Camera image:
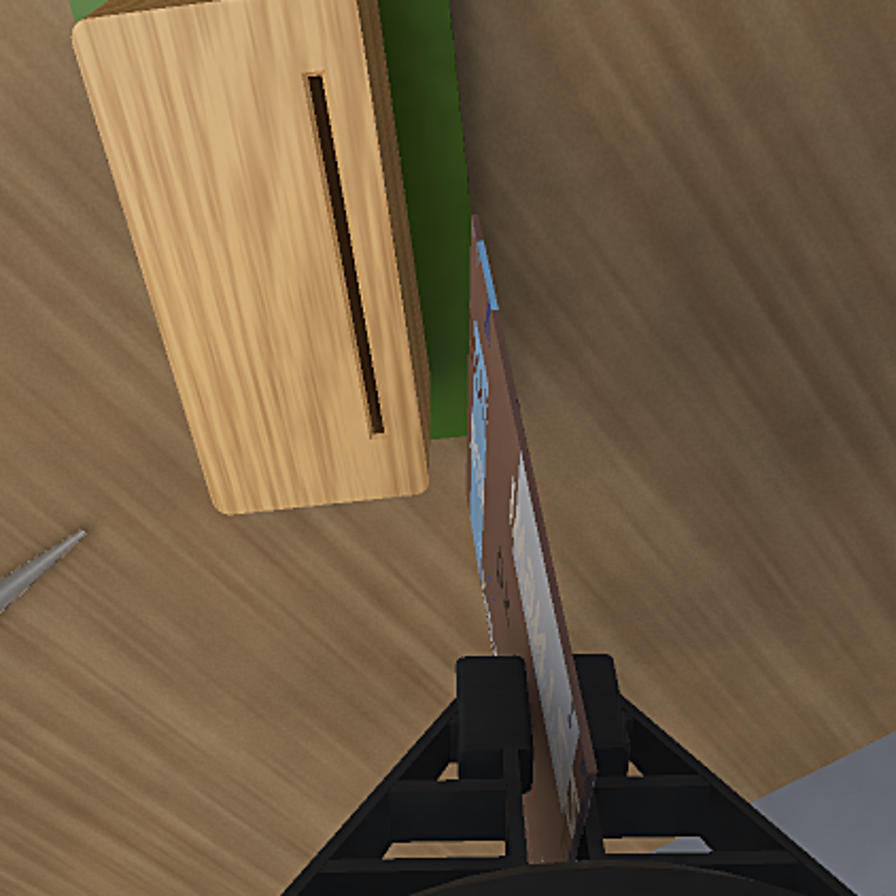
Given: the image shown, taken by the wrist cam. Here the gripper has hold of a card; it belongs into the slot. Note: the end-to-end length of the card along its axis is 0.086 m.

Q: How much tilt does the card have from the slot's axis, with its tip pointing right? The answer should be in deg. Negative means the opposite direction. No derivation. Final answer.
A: -7
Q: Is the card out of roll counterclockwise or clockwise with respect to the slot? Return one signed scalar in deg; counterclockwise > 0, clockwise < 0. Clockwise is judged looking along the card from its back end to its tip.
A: -6
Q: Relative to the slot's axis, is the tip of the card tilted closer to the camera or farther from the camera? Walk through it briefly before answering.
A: Tip at [471, 371]
50 mm back along its center line: [518, 629]
If it were straight, that would be at [481, 550]
The difference has a component of 87.1 px farther from the camera
At about 6.5 px/mm, that's 87.1 / 6.5 = 13.4 mm
Its back end leans asin(13.4 / 50) = 16° that way, so its tip points closer to the camera
So: closer
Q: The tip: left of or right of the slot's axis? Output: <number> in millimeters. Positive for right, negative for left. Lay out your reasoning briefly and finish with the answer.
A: Tip at [471, 371], slot at [350, 275]
Gap along the axis ≈ 8.6 mm
Pushed straight in, it lands at [469, 348]
Its miss has a component of 122.8 px right
Scale that way ≈ 6.32 px/mm
Offset = 122.8 / 6.32 = 19.4 mm
So: 19.4
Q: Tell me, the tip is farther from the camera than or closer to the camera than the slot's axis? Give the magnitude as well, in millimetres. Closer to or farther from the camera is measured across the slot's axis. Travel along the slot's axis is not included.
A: farther, 10.5 mm
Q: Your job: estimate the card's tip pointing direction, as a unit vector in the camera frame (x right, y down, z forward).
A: [-0.12, -0.83, 0.55]
